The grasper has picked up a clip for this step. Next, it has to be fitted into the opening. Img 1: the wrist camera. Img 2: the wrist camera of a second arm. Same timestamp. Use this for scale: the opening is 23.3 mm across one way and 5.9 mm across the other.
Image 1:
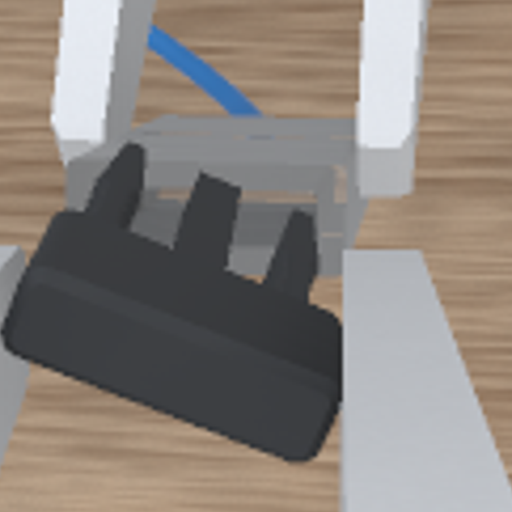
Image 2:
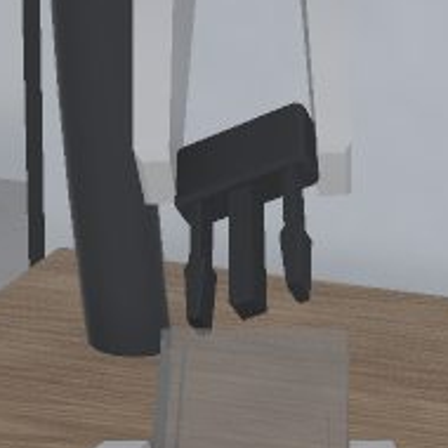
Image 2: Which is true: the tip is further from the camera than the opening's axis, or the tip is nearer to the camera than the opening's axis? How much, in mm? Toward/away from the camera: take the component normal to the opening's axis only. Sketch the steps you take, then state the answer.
Tip at (248, 310), opening at (257, 347)
Gap along the axis ≈ 5.3 mm
Pushed straight in, it lands at (246, 339)
Its miss has a component of 7.5 px nearer to the camera
Scale that way ≈ 3.05 px/mm
Offset = 7.5 / 3.05 = 2.5 mm
Answer: nearer, 2.5 mm
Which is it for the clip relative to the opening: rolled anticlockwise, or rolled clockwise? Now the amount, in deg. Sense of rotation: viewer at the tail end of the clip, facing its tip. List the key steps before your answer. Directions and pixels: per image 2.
Across its tip, its midline runs from (193, 328) to (305, 290)
Matched to the opening, that would run from (185, 313) to (310, 306)
So it's rolled about 23° clockwise
Answer: clockwise, 23°
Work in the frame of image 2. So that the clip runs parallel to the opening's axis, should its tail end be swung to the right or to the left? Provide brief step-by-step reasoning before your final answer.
Tip at (248, 310)
30 mm back along its center line: (246, 183)
If it were straight, that would be at (254, 161)
The difference has a component of 8.0 px to the left
At about 5.7 px/mm, that's 8.0 / 5.7 = 1.4 mm
Its tail end leans asin(1.4 / 30) = 3° that way, so its tip points to the right
Answer: right
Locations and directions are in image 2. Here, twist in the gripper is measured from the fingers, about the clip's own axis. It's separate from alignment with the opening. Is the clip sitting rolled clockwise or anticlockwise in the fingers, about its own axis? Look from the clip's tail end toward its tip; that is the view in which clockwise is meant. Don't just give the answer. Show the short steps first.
Across its tip, its midline runs from (193, 328) to (305, 290)
Square in the fingers, that would run from (185, 313) to (310, 306)
So it's rolled about 23° clockwise
Answer: clockwise
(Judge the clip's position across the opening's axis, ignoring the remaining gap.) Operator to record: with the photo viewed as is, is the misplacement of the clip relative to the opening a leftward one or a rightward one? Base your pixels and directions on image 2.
Leftward
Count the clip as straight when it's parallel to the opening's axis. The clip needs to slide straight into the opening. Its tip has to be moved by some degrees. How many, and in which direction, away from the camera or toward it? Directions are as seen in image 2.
11 degrees, away from the camera.
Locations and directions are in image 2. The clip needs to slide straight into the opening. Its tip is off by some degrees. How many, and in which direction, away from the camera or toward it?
11 degrees, toward the camera.
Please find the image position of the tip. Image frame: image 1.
(212, 199)
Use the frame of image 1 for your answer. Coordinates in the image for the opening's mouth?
(205, 217)
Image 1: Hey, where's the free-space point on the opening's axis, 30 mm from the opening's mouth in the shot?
(155, 267)
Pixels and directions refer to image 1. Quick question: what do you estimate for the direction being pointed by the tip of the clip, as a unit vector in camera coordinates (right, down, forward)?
[0.00, -0.31, 0.95]
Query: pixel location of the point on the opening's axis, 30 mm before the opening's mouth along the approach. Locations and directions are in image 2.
(263, 195)
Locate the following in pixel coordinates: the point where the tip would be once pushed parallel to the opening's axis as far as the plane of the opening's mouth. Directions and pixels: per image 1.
(219, 193)
